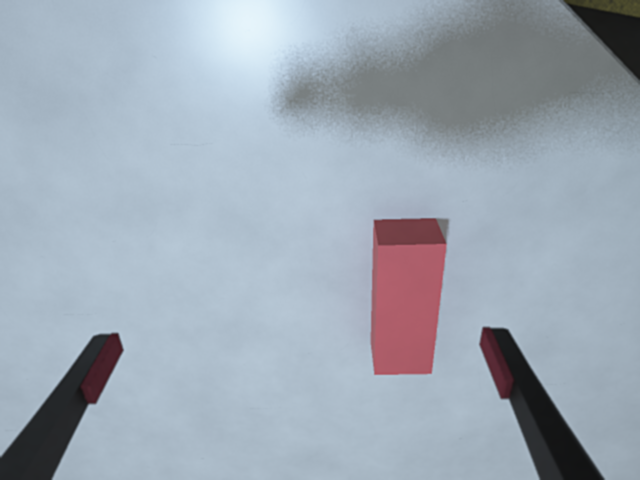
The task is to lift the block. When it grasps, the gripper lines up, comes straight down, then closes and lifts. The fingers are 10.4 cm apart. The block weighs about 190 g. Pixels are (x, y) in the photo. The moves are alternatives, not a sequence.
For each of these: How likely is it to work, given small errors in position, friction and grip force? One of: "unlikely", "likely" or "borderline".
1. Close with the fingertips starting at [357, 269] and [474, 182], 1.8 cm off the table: unlikely
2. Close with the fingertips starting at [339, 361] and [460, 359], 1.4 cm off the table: unlikely
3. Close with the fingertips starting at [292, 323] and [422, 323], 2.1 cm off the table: unlikely
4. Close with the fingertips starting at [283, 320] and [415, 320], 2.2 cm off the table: unlikely
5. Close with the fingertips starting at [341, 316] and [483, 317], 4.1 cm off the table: unlikely
